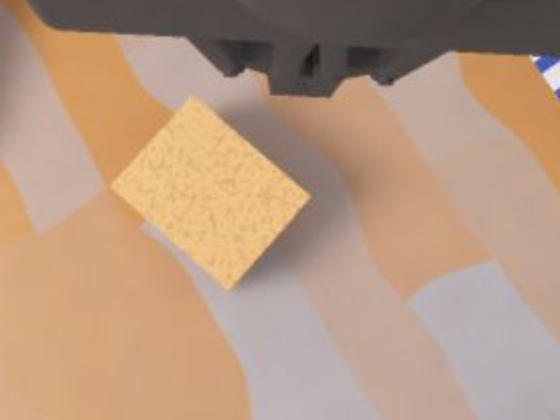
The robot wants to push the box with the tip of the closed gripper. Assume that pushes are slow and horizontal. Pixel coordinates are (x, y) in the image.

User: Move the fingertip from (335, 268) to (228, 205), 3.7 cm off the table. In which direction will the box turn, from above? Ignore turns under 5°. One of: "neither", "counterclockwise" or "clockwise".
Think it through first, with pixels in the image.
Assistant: In the image, it goes mostly left.
The center of mass is at (212, 197).
The push's line passes through the center of mass.
Pushing left, through the center of mass, slides it with almost no turn.
Answer: neither
